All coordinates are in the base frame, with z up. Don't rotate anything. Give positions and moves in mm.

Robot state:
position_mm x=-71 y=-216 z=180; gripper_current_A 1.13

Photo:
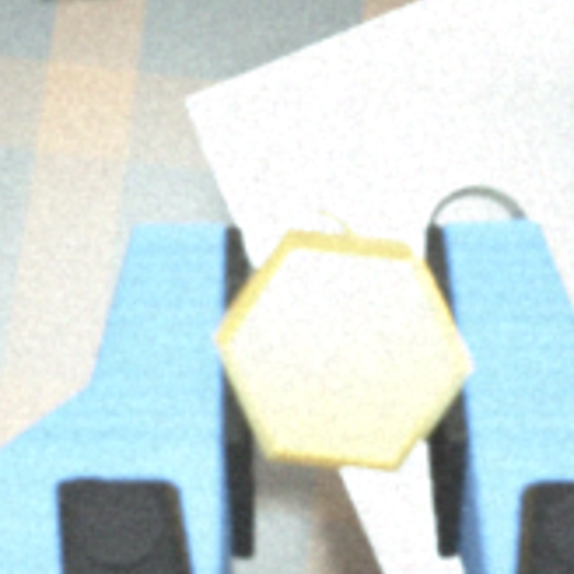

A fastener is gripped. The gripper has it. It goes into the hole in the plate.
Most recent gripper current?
1.13 A
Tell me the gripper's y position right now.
-216
